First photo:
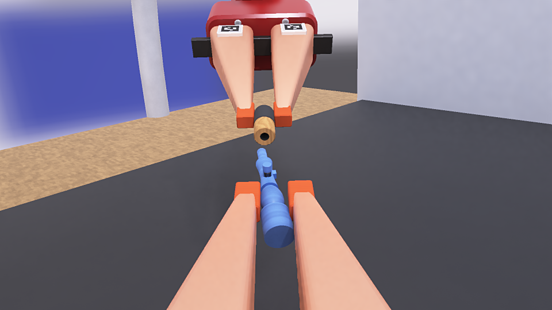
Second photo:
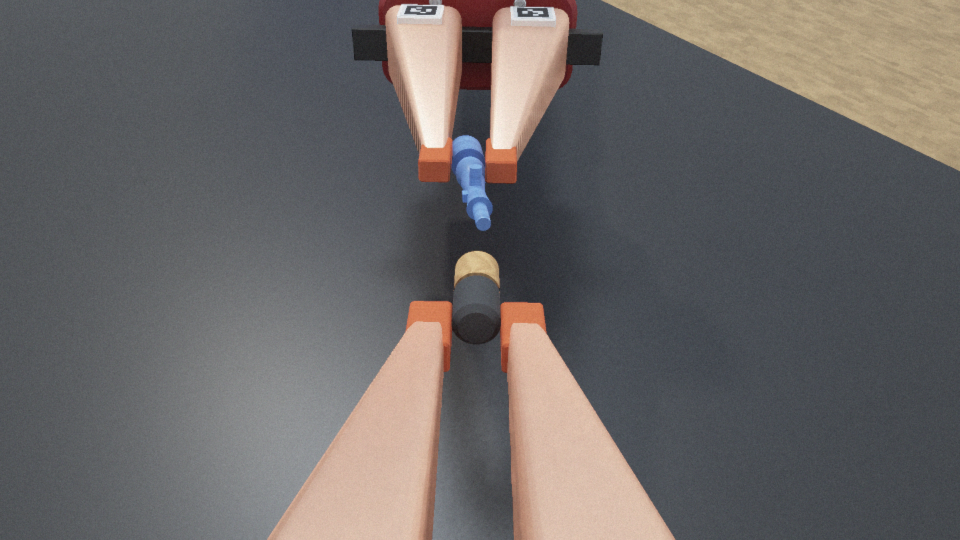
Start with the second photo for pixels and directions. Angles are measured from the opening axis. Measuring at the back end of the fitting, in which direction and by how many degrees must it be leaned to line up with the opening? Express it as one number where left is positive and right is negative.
-6°
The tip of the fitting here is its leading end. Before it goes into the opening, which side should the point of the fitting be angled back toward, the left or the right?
It should be angled back toward the left.
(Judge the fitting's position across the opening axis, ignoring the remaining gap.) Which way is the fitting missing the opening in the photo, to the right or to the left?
It's missing it to the right.
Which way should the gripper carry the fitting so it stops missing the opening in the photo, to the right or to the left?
It should carry it to the left.
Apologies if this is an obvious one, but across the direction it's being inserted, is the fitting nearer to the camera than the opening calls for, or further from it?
nearer
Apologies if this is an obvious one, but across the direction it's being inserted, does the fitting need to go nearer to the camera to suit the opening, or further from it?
further
